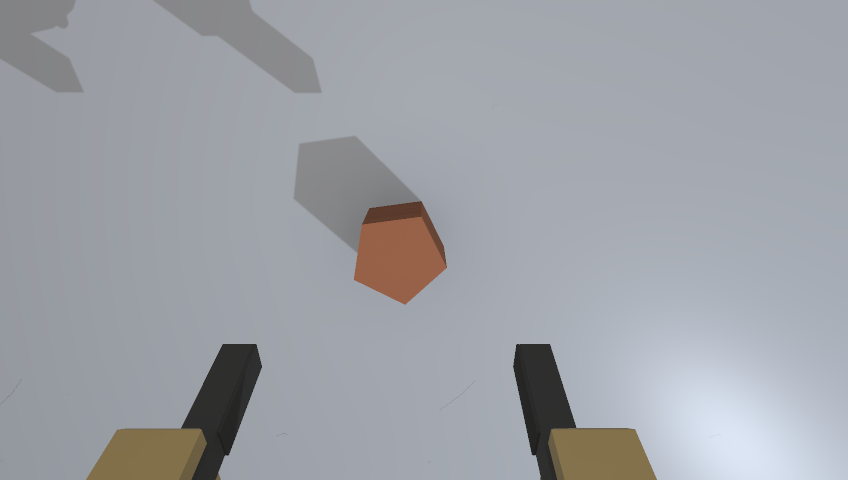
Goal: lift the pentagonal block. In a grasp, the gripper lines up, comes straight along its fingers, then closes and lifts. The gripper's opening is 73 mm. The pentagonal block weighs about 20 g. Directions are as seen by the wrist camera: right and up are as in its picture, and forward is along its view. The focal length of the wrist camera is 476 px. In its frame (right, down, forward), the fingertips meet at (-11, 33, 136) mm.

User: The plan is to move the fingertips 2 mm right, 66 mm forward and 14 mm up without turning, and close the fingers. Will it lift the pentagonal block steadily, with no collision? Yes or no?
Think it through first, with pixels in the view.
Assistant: Open fingertips: (318, 284) and (490, 284)
Their height above the table: 7 mm
Way in: clear.
The fingers overlap it by 18 mm from their tips.
They only catch its edge, so the first finger pushes it aside.
Answer: No
